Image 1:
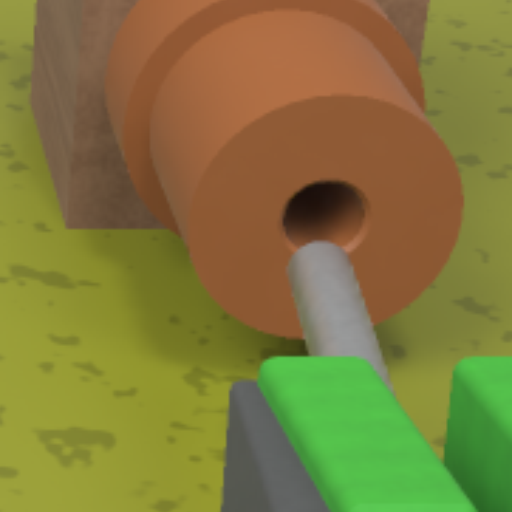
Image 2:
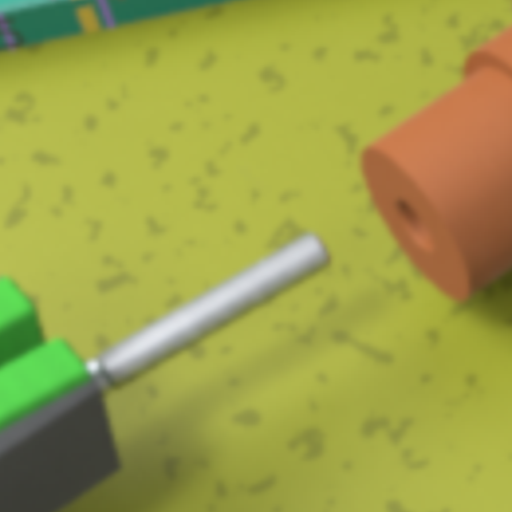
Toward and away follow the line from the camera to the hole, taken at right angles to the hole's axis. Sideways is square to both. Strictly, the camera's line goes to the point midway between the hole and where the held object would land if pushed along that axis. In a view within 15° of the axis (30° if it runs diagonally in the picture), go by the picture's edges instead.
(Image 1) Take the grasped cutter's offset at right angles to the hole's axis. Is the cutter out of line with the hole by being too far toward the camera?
Yes
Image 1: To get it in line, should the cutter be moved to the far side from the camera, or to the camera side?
To the far side from the camera, 3.0 mm.
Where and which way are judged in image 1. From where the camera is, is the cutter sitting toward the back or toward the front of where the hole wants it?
front
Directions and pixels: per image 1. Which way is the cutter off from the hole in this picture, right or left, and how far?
Left, 1.8 mm
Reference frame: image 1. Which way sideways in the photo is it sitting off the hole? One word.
left
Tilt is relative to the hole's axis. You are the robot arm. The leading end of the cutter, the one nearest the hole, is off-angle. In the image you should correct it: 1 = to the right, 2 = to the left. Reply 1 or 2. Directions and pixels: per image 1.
2
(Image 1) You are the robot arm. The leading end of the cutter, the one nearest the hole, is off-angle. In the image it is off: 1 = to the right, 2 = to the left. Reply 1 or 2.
1
